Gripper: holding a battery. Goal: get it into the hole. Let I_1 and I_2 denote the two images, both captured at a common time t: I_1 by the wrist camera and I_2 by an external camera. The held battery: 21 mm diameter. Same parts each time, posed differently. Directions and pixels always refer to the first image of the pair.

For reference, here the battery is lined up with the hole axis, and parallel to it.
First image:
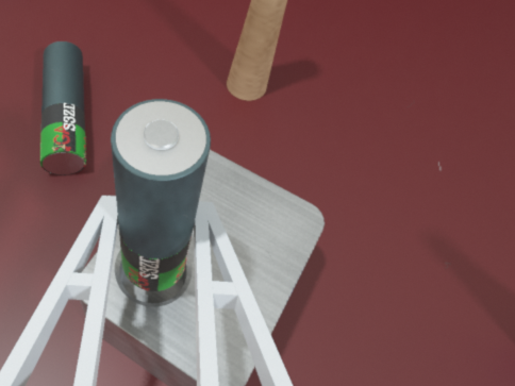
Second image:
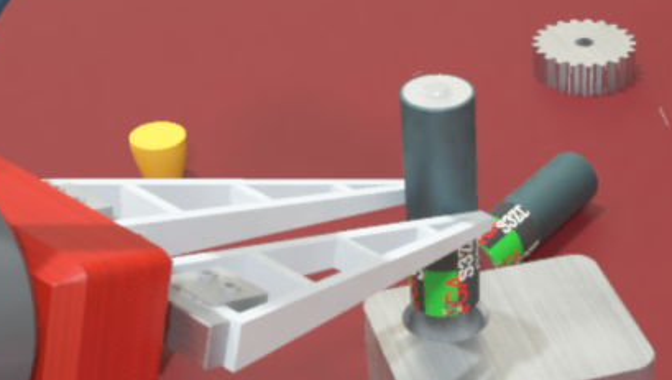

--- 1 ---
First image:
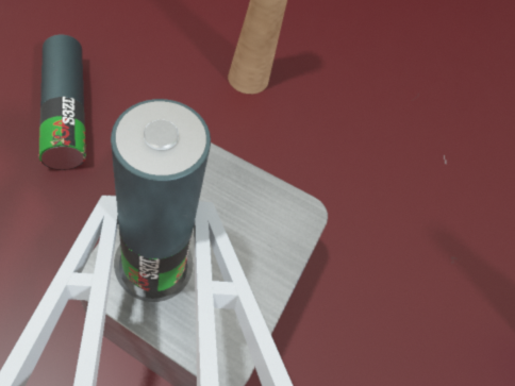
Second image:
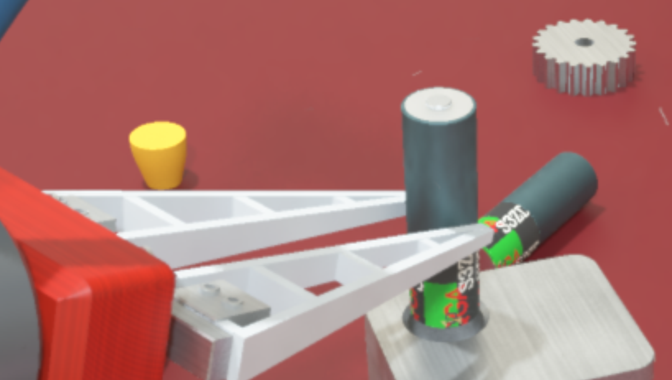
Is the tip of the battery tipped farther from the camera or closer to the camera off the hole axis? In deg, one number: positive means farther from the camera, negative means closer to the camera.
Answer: 0
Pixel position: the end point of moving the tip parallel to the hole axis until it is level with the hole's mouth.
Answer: [153, 263]
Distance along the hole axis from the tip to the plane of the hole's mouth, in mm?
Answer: 3 mm
